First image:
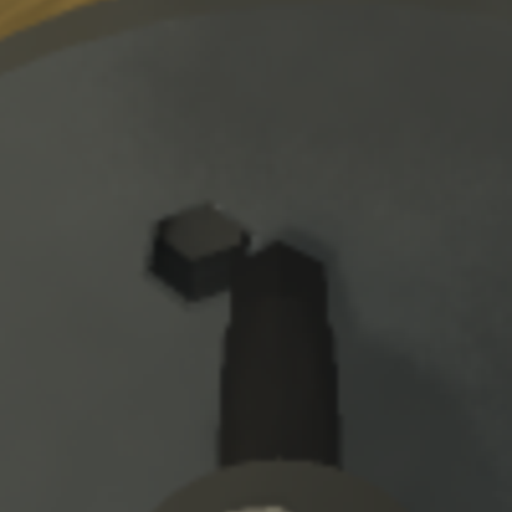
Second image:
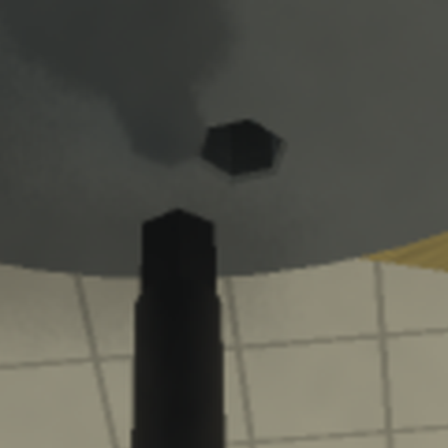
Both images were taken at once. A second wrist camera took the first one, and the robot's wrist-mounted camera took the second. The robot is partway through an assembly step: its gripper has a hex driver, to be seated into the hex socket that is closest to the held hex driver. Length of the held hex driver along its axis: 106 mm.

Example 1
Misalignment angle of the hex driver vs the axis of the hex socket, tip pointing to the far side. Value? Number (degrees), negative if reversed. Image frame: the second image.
4
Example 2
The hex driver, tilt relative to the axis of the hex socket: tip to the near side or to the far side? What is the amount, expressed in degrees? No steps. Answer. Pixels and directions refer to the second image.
4 deg to the far side
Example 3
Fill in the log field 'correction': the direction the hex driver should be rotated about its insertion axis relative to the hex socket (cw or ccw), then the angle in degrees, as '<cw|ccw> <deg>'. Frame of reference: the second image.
cw 11
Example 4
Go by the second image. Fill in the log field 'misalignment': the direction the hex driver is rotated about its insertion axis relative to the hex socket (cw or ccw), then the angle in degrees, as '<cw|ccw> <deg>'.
ccw 11
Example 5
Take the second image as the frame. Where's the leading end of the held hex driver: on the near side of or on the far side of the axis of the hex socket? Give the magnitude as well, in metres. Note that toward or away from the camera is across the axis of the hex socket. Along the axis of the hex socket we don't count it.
0.0015 m to the far side
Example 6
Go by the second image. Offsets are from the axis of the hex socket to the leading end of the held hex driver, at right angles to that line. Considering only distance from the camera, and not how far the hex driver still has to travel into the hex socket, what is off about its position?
It is too far from the camera
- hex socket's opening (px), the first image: x=200, y=256
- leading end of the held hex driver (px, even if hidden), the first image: x=278, y=285
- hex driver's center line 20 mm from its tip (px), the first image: x=279, y=414
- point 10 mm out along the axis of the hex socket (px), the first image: x=199, y=304
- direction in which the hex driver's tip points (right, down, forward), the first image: [-0.01, -0.47, 0.88]
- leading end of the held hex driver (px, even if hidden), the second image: x=178, y=234
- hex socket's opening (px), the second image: x=240, y=152
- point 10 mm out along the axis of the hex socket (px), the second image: x=240, y=224
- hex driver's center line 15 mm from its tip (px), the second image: x=178, y=347
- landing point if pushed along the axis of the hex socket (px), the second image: x=181, y=160
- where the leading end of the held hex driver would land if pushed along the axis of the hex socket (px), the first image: x=275, y=238
